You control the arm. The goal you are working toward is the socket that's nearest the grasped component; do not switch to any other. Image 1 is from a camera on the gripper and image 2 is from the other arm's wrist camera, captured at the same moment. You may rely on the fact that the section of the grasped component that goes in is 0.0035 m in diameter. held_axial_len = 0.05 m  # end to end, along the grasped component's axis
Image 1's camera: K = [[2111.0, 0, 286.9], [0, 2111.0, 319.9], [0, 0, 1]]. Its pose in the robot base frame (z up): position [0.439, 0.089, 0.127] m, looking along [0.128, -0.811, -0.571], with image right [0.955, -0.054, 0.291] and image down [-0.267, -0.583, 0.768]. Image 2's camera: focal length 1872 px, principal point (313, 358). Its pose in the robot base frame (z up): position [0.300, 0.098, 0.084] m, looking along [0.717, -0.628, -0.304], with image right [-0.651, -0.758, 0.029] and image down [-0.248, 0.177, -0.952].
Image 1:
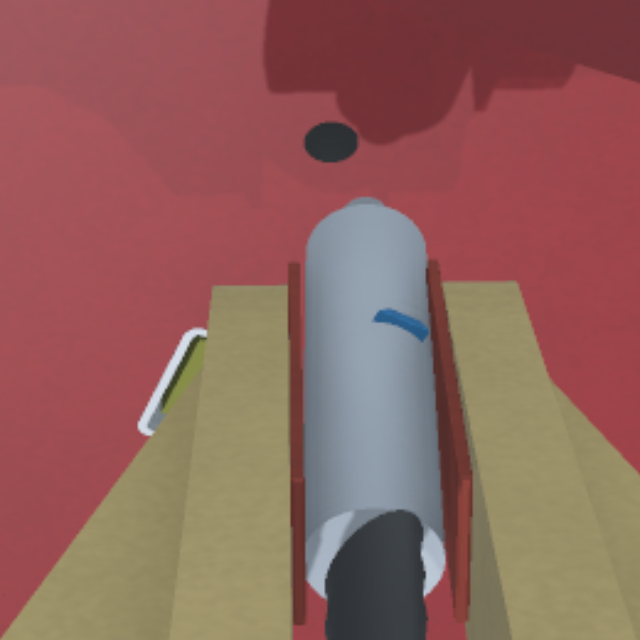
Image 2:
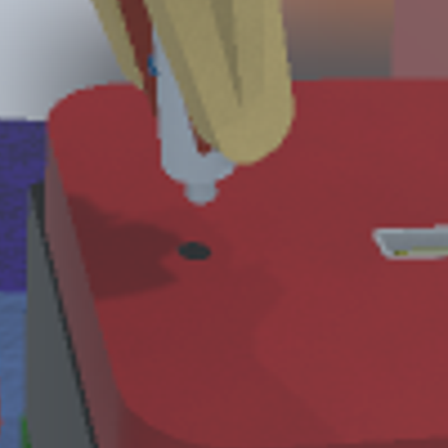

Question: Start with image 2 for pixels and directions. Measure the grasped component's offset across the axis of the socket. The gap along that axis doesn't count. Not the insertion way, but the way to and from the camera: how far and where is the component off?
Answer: 3.0 mm too far from the camera
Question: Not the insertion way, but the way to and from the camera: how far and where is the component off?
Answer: 3.0 mm too far from the camera
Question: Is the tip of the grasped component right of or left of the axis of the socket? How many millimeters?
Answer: 0.2 mm right
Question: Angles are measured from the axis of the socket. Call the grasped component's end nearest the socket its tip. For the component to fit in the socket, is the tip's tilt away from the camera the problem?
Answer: Yes
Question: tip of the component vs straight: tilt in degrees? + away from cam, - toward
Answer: +6°
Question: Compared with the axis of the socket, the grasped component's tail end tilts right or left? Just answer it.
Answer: left
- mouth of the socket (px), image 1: (331, 142)
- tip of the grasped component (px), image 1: (365, 216)
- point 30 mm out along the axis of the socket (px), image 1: (341, 461)
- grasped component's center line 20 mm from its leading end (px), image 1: (369, 396)
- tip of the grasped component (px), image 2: (201, 194)
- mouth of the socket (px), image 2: (194, 251)
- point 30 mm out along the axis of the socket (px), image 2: (214, 10)
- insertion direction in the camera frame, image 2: [-0.11, 0.82, 0.57]
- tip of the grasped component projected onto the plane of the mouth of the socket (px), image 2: (197, 238)
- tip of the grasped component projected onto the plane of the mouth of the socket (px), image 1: (362, 161)
